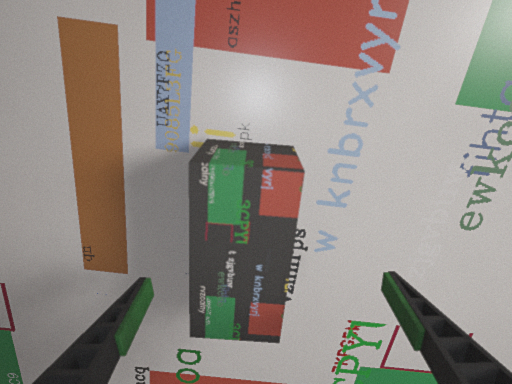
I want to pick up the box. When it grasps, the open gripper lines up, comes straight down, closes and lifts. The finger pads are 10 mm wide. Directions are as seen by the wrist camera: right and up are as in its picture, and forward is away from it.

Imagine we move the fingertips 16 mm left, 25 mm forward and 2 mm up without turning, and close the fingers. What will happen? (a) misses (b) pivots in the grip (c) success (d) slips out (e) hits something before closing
c

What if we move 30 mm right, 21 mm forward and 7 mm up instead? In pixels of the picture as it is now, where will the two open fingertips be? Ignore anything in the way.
(227, 258) and (425, 253)

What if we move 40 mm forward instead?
(177, 263) and (351, 259)

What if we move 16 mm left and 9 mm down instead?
(115, 306) and (342, 301)
